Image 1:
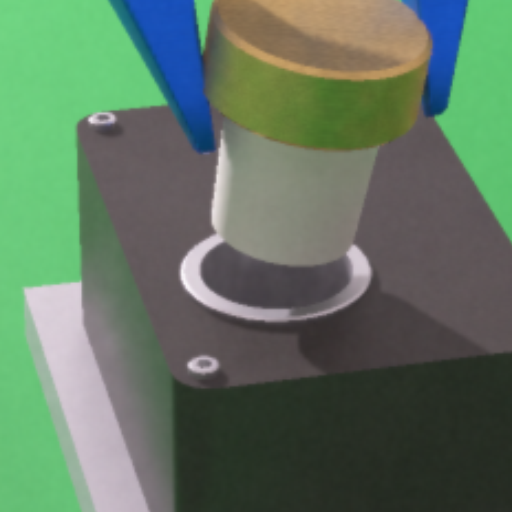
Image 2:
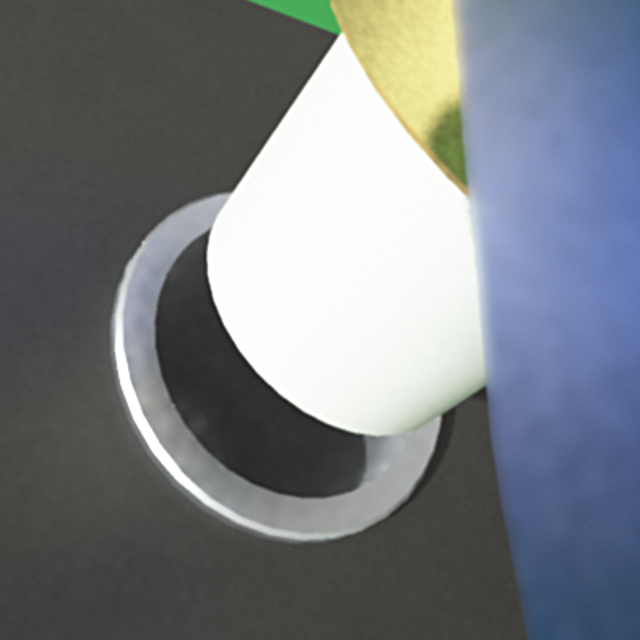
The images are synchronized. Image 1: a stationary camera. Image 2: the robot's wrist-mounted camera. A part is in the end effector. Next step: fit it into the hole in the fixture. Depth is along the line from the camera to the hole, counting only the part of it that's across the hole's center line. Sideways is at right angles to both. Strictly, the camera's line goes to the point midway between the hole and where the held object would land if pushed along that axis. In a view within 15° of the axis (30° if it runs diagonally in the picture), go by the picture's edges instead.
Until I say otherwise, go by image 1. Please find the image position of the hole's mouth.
x=276, y=269
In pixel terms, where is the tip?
x=282, y=227
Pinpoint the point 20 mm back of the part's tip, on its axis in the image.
x=302, y=127
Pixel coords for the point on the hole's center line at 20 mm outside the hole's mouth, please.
x=277, y=168
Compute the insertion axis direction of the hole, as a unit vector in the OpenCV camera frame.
[0.00, 0.85, 0.53]
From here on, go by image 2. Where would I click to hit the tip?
x=342, y=297
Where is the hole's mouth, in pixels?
x=297, y=346
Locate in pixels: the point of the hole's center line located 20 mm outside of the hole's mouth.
x=424, y=245
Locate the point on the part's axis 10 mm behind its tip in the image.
x=411, y=228
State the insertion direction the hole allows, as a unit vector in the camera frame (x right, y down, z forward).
[-0.52, 0.49, 0.70]
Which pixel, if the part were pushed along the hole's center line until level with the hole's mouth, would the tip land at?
x=296, y=334
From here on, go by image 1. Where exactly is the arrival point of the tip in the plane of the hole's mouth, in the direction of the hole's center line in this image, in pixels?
x=282, y=268
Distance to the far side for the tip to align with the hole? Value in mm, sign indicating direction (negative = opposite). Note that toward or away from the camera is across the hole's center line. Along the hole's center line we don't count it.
0
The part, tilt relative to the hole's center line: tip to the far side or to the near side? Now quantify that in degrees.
0.8 degrees to the far side
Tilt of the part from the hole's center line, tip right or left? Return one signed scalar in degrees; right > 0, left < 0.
-9.1
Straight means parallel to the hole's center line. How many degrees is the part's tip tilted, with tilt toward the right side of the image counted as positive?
-9.1°
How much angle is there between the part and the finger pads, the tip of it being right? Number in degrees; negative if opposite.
-12.7
